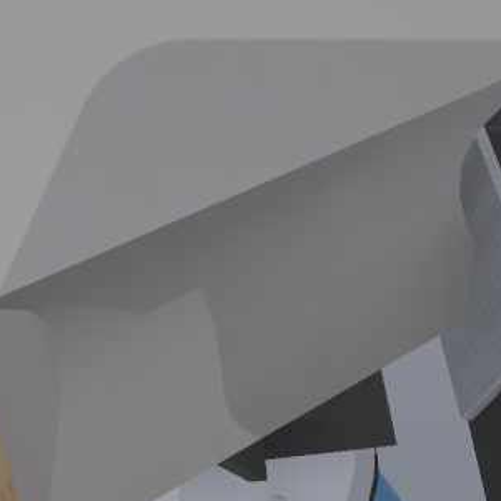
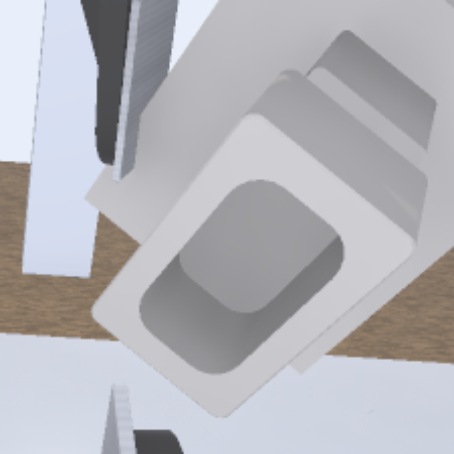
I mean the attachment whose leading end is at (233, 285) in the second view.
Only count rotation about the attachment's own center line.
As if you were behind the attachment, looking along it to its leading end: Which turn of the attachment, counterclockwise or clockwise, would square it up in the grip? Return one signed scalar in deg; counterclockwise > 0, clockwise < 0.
-28.7

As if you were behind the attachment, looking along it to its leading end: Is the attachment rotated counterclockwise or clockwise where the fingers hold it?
counterclockwise
